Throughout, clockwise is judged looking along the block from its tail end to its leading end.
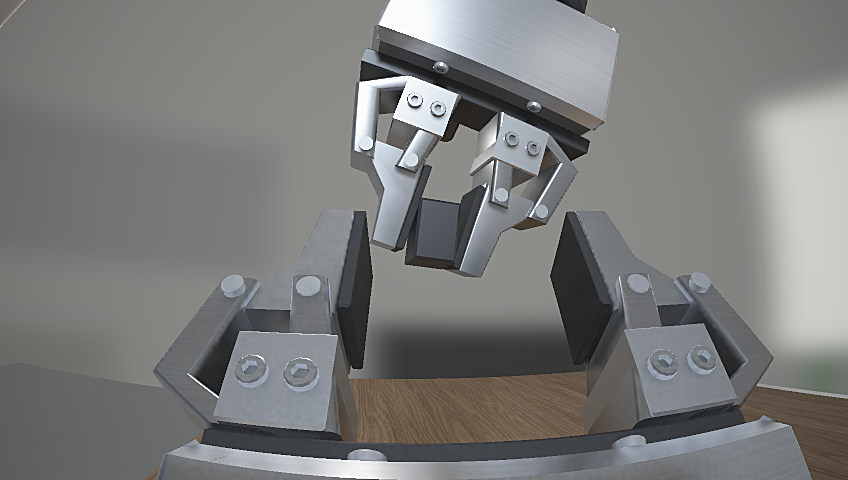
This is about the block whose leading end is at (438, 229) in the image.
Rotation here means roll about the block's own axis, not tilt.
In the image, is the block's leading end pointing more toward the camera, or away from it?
toward
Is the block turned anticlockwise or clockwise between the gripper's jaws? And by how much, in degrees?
12 deg clockwise
